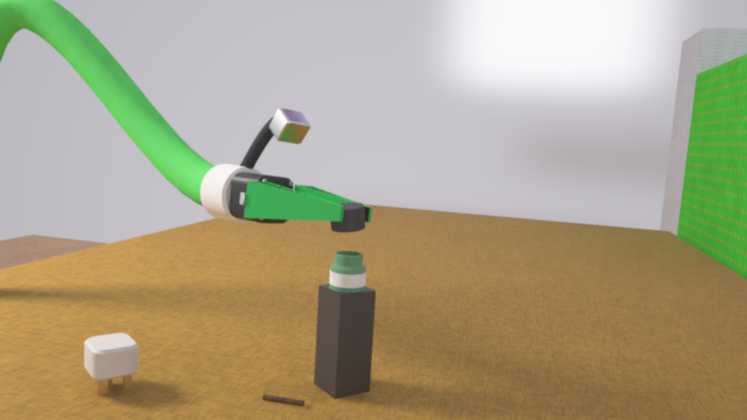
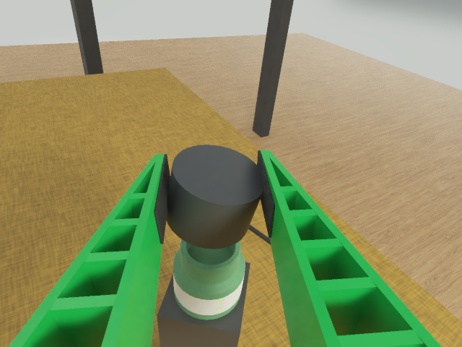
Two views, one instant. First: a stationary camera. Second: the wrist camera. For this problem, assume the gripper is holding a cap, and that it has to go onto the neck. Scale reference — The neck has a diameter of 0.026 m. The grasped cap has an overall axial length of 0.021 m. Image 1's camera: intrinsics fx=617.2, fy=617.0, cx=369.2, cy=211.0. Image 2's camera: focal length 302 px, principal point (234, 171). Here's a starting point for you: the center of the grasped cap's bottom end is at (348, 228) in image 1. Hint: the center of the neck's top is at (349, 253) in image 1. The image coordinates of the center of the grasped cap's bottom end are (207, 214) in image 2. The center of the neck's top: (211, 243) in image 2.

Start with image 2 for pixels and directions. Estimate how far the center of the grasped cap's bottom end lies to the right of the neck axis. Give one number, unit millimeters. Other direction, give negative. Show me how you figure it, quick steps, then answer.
Bottom at (207, 214), neck at (211, 243)
Gap along the axis ≈ 22.2 mm
Pushed straight on, it lands at (205, 253)
Its miss has a component of 4.8 px to the left
Scale that way ≈ 2.38 px/mm
Offset = 4.8 / 2.38 = 2.0 mm
=> -2.0
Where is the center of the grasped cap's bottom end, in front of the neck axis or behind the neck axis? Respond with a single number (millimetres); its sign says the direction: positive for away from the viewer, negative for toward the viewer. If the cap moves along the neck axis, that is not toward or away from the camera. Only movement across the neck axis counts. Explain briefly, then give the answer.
Image 2: bottom at (207, 214), neck at (211, 243)
Image 1: bottom at (348, 228), neck at (349, 253)
Let g be the gap along the axis, d the offset away from image 2's camera, and s the offset to the right in image 2
s ≈ -2.0 mm
In image 2 it looks 10.4 mm out along the axis: 0.64 g + 0.77 d + 0.01 s = 10.4
In image 1 it looks 22.7 mm out along the axis: 0.98 g - 0.14 d - 0.13 s = 22.7
Solving: g = 22.2 mm, d = -4.9 mm
=> -4.9
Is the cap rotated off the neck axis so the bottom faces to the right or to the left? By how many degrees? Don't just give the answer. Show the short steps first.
Bottom at (207, 214)
20 mm back along its center line: (219, 173)
If it were straight, that would be at (210, 171)
The difference has a component of 9.2 px to the right
At about 3.02 px/mm, that's 9.2 / 3.02 = 3.0 mm
Its tail end leans asin(3.0 / 20) = 9° that way, so its bottom points to the left
=> left, 9°
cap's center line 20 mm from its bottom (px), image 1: (346, 206)
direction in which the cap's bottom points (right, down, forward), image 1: [0.06, 0.97, 0.22]
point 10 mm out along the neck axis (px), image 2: (212, 227)
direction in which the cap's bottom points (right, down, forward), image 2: [-0.24, 0.78, 0.58]
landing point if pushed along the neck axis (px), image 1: (346, 252)
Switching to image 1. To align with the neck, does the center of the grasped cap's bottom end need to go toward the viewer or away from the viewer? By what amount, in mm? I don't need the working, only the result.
toward, 5.1 mm
